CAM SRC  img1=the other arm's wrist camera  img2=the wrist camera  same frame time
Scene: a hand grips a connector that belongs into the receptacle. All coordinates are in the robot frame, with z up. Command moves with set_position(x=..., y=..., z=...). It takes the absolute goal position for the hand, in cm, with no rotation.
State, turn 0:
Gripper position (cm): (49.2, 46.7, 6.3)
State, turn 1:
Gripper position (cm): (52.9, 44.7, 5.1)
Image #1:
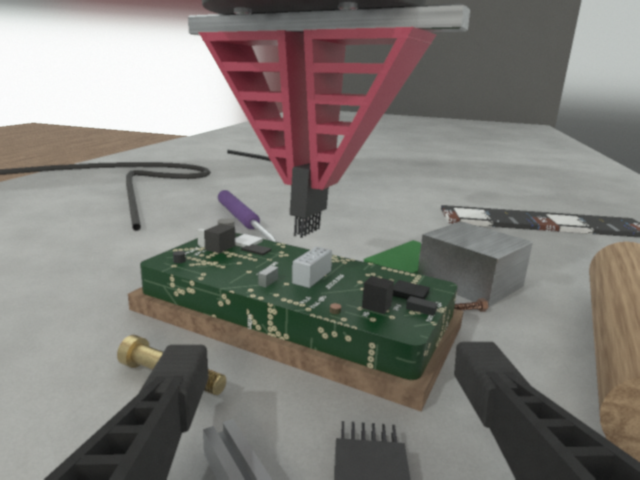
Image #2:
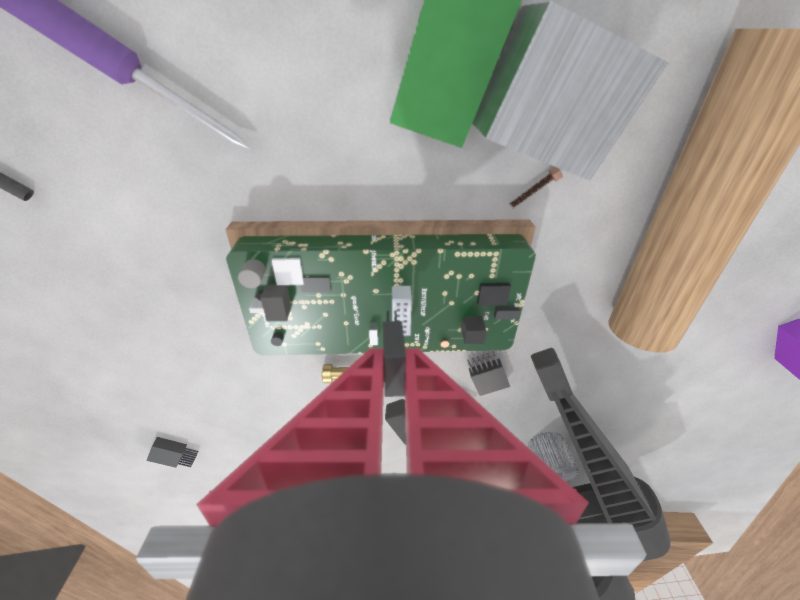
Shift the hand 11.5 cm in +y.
set_position(x=52.9, y=56.2, z=5.1)
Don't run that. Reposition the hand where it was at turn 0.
set_position(x=49.2, y=46.7, z=6.3)
